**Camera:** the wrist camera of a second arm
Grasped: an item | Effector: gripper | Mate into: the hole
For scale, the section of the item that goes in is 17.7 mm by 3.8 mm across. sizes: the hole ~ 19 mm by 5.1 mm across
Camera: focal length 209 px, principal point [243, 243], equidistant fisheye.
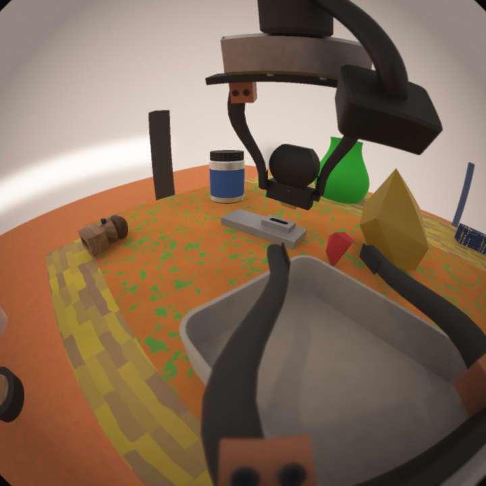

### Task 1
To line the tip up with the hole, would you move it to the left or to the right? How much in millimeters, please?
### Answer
7.7 mm left
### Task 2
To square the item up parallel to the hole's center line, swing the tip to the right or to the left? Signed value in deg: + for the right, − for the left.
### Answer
4
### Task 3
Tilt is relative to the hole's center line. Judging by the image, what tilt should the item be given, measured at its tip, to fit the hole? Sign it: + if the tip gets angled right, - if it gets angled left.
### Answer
4°
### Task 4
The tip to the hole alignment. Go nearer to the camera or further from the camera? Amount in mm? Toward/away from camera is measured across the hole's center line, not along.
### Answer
Unclear from this view: somewhere between 5.0 mm nearer and 6.0 mm further. A closer look or another angle would help.
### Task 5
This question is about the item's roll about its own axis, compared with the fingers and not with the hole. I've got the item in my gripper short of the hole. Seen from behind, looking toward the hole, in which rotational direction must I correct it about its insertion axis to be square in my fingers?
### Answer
Counter-clockwise
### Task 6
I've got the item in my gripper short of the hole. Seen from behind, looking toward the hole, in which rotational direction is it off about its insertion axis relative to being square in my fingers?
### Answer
Clockwise
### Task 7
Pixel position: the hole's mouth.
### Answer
[278, 221]
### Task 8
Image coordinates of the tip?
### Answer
[288, 206]
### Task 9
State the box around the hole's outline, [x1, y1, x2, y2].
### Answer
[270, 218, 287, 224]
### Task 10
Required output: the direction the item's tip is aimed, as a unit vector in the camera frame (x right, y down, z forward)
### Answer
[-0.07, 0.84, 0.54]
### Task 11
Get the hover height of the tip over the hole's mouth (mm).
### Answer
16.9
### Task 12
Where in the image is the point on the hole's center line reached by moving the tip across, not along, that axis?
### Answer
[280, 205]
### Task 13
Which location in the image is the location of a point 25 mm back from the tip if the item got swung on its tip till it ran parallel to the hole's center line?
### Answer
[290, 181]
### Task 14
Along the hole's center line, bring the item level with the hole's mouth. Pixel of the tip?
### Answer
[286, 222]
